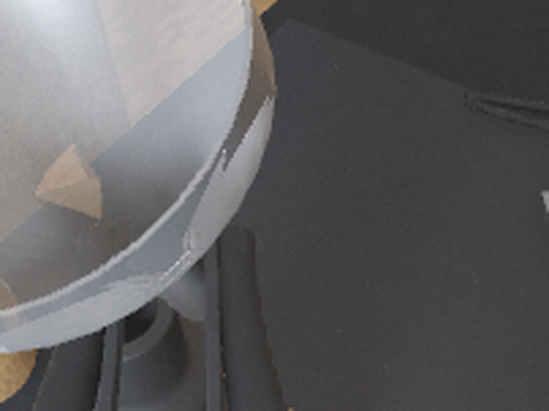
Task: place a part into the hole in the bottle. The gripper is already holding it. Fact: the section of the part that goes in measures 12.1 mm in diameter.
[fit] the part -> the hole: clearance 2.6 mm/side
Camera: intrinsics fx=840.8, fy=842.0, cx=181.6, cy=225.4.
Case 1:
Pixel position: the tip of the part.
(198, 297)

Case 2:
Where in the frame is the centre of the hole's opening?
(116, 309)

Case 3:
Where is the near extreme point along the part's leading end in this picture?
(206, 317)

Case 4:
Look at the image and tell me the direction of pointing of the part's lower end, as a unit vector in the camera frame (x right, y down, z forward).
[0.35, 0.44, 0.83]

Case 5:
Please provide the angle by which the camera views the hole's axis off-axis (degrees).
37

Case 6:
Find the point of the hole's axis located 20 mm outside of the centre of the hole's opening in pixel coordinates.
(93, 247)

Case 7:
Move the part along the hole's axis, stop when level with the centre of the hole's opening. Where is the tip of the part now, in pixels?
(199, 301)

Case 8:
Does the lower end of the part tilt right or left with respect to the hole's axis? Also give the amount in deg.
15° right

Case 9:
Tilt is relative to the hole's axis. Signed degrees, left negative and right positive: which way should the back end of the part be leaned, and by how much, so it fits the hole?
+15°

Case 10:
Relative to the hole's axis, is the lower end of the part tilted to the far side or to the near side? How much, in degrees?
8° to the far side

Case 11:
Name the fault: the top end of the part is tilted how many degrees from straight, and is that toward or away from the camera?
8 degrees toward the camera
